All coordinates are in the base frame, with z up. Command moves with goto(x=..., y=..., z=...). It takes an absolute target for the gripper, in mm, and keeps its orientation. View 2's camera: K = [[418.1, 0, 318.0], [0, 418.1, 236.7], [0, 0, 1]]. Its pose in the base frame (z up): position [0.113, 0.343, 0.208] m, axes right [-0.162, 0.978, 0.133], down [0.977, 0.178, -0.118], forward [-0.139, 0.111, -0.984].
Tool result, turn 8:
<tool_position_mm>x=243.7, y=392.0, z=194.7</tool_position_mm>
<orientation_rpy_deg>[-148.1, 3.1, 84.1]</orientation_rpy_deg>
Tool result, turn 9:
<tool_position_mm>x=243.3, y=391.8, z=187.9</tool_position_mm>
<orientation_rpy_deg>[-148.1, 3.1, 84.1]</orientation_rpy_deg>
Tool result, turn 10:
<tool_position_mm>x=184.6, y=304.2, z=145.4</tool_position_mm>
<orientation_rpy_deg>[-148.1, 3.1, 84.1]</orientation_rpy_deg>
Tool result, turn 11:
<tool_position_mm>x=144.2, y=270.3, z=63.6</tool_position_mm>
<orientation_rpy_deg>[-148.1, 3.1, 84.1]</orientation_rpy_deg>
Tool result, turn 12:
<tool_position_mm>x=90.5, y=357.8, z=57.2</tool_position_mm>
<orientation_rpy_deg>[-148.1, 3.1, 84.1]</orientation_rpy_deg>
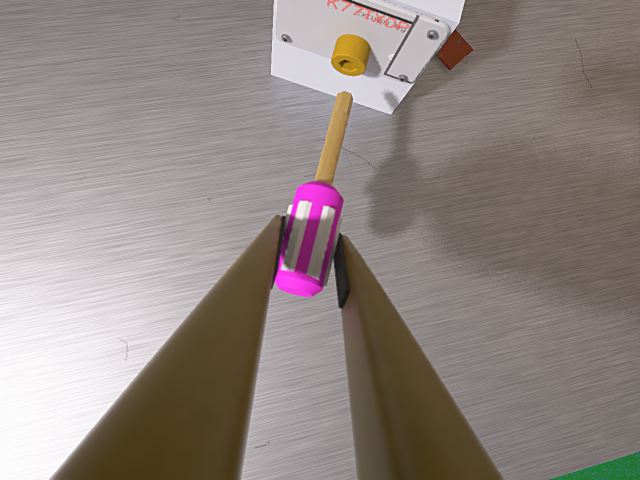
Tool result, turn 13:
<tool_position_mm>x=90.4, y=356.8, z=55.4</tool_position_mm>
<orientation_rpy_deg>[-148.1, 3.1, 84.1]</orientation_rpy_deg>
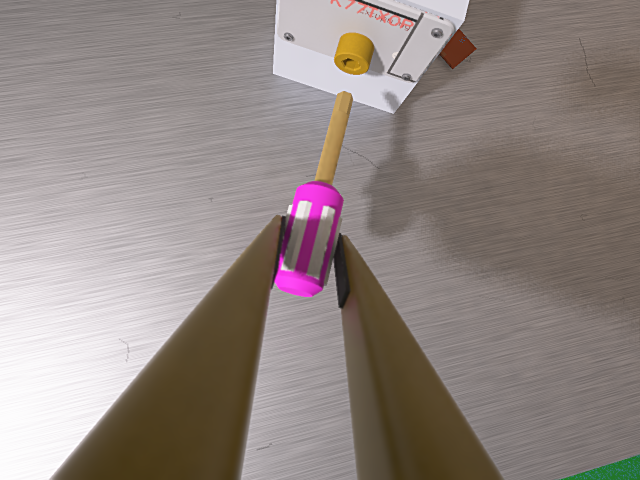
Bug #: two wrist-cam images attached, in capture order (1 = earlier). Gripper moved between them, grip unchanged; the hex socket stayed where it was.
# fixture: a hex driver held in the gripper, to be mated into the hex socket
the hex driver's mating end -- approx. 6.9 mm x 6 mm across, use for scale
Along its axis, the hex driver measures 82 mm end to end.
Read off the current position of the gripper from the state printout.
x=90.4, y=356.8, z=55.4

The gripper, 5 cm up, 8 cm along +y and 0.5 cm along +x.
goto(x=95.4, y=436.8, z=105.4)

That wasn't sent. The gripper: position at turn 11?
x=144.2, y=270.3, z=63.6
